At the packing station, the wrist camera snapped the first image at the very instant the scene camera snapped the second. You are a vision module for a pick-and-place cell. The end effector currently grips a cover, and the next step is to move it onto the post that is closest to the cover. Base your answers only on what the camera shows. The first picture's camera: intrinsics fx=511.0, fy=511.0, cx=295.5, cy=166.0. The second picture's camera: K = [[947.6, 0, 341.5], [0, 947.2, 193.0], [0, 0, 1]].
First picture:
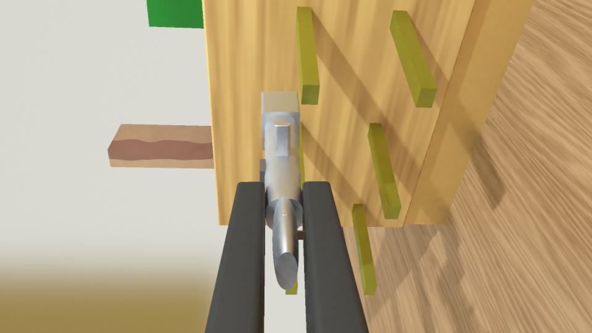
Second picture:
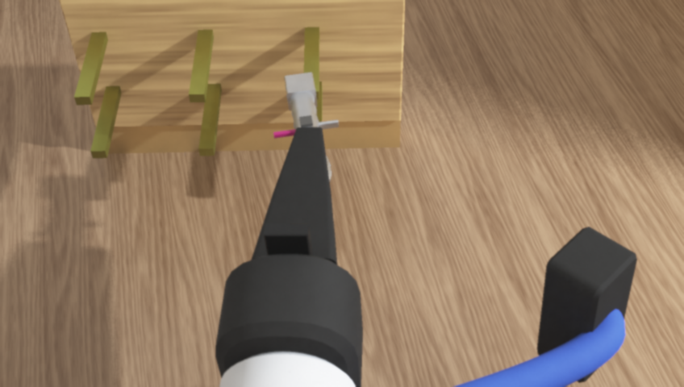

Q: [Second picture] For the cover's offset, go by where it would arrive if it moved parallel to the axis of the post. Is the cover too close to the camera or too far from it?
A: Too close
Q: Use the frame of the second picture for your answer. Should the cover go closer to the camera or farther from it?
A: Farther
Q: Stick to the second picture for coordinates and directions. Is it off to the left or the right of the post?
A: left
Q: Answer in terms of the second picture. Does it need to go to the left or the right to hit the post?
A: right
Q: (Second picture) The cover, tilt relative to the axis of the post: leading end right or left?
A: Left
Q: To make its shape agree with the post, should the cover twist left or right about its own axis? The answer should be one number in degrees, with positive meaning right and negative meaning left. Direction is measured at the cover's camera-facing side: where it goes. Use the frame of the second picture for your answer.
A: 2
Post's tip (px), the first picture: (310,94)
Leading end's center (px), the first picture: (279,109)
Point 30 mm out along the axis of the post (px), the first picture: (316,158)
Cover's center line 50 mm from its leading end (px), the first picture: (284,211)
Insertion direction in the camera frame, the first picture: [-0.03, -0.70, 0.72]
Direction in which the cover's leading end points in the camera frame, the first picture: [-0.05, -0.60, 0.80]
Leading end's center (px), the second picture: (299,82)
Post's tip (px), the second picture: (311,95)
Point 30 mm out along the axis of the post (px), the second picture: (310,136)
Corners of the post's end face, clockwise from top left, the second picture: (303,91), (318,91), (319,99), (303,100)
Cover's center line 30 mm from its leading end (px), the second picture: (306,123)
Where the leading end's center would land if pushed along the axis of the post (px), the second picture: (299,81)
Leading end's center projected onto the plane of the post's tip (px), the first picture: (279,107)
